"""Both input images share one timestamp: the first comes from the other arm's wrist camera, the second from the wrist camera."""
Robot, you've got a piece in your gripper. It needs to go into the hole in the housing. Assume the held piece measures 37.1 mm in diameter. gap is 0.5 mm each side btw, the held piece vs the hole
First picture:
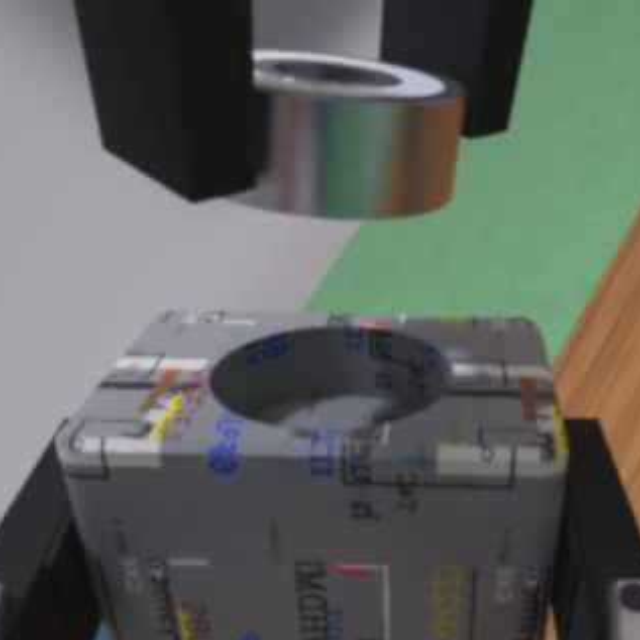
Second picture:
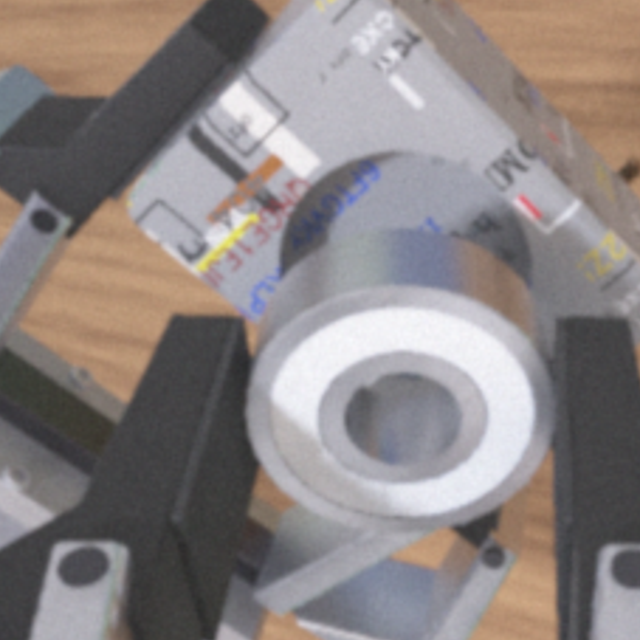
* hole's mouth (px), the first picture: [332, 371]
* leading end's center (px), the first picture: [322, 178]
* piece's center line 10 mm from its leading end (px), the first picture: [325, 101]
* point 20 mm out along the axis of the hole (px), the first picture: [325, 244]
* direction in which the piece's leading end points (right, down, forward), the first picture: [-0.11, 0.82, 0.56]
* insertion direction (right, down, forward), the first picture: [-0.01, 0.84, 0.54]
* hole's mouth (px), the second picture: [406, 271]
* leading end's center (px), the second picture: [403, 355]
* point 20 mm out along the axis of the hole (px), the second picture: [397, 335]
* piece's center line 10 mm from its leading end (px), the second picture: [403, 402]
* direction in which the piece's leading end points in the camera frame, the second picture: [-0.09, -0.59, 0.80]
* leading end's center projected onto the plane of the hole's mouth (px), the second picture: [415, 260]
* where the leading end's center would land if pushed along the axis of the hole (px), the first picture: [332, 365]
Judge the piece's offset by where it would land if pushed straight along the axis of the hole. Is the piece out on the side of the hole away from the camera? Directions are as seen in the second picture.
No
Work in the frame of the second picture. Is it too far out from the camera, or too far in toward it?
Too far in toward the camera, 2.0 mm.
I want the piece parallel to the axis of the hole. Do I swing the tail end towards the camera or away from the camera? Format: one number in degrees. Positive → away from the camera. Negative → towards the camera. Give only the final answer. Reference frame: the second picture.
-5
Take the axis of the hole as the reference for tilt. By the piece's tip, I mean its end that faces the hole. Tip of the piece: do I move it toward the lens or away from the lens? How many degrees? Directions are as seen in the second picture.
Away from the lens, 5°
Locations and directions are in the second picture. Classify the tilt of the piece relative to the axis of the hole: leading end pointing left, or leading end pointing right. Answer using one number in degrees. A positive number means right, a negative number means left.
-4
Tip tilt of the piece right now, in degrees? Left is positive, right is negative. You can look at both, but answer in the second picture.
+4°
